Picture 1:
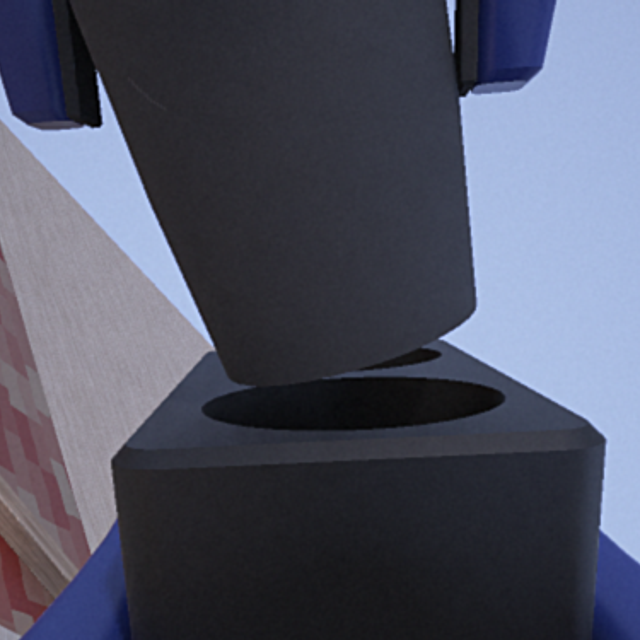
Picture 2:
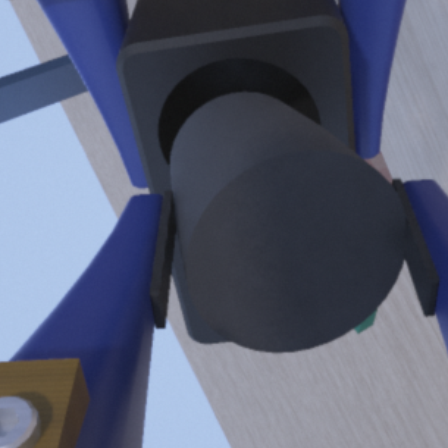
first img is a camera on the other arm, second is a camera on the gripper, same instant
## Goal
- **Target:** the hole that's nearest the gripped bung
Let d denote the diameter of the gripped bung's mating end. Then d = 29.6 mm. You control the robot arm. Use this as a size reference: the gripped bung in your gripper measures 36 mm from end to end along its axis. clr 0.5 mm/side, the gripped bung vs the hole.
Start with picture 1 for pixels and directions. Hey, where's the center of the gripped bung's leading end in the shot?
(348, 336)

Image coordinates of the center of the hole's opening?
(350, 399)

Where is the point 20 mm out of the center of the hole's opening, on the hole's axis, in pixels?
(345, 188)

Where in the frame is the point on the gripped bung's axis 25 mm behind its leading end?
(278, 69)

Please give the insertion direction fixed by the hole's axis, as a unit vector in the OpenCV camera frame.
[0.05, 0.95, 0.30]

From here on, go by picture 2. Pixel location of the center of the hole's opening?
(239, 134)

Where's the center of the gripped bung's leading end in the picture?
(241, 161)

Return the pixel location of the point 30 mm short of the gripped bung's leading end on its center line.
(288, 238)

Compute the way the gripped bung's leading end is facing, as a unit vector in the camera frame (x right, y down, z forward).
[-0.21, -0.43, 0.88]

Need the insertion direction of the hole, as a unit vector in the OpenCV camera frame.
[0.00, -0.58, 0.82]

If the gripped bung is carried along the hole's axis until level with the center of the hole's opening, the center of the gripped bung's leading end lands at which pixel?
(240, 145)

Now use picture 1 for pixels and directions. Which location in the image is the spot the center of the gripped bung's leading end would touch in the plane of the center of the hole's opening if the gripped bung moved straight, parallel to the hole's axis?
(349, 395)

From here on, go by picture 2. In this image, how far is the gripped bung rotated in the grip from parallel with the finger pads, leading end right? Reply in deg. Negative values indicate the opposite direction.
-13

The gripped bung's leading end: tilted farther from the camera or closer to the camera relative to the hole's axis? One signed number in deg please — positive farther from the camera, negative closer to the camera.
9

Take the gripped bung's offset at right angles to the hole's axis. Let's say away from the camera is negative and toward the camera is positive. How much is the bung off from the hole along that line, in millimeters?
-2.2 mm

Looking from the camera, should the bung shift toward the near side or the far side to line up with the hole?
Near side

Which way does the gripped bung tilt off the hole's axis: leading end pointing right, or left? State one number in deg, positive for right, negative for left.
-12

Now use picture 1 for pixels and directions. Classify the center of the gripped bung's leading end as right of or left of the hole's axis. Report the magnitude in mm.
Left, 0.1 mm
